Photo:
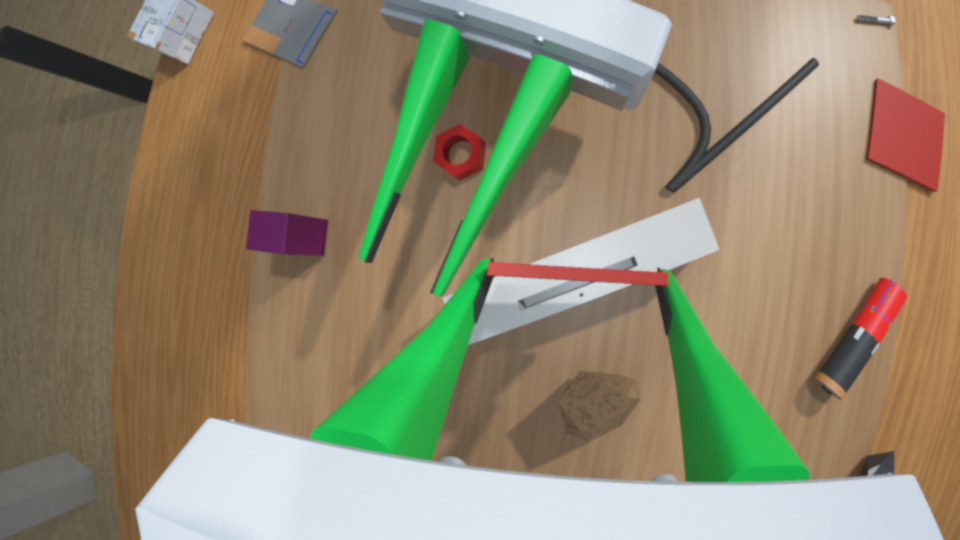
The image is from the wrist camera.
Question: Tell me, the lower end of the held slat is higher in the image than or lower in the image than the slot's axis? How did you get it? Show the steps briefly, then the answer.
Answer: Leading end at (568, 275), slot at (577, 283)
Gap along the axis ≈ 20.5 mm
Pushed straight in, it lands at (570, 274)
Its miss has a component of 9.1 px toward the top of the picture
Scale that way ≈ 2.2 px/mm
Offset = 9.1 / 2.2 = 4.1 mm
So: higher

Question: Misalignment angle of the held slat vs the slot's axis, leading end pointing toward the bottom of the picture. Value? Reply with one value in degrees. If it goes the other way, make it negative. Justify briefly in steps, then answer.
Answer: Leading end at (568, 275)
50 mm back along its center line: (578, 274)
If it were straight, that would be at (562, 278)
The difference has a component of 4.4 px toward the top of the picture
At about 3.17 px/mm, that's 4.4 / 3.17 = 1.4 mm
Its rear end leans asin(1.4 / 50) = 2° that way, so its leading end points toward the bottom of the picture
So: 2

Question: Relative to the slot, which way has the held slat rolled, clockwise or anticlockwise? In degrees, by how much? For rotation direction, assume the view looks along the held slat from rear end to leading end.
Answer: clockwise, 24 degrees

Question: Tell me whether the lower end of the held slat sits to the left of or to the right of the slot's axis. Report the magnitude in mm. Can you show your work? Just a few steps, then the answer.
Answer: Leading end at (568, 275), slot at (577, 283)
Gap along the axis ≈ 20.5 mm
Pushed straight in, it lands at (570, 274)
Its miss has a component of 7.3 px to the left
Scale that way ≈ 2.19 px/mm
Offset = 7.3 / 2.19 = 3.3 mm
So: left, 3.3 mm

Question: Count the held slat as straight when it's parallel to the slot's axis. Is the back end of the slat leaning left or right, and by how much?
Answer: Right, 6°

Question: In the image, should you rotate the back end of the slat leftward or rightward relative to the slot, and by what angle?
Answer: Leftward, 6°

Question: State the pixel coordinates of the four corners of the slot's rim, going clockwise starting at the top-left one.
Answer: (517, 301), (634, 256), (637, 265), (520, 310)

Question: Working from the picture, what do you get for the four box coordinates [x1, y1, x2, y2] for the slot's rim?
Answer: [517, 256, 637, 310]

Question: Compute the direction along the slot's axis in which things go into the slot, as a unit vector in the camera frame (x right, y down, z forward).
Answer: [0.21, -0.01, 0.98]

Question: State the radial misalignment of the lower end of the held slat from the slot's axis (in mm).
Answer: 5.3 mm
